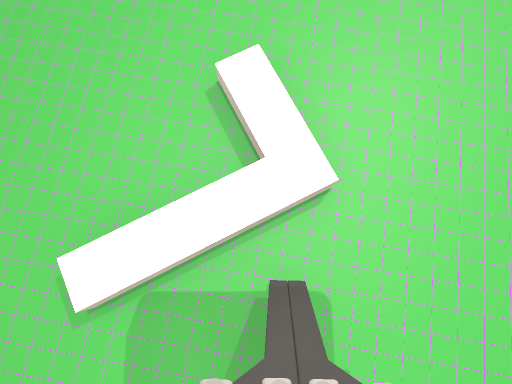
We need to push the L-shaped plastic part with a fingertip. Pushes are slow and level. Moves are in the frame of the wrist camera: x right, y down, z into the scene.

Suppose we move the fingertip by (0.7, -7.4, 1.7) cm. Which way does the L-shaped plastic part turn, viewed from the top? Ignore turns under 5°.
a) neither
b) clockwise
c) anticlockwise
c

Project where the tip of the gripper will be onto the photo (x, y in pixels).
(300, 105)

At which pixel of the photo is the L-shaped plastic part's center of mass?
(222, 183)
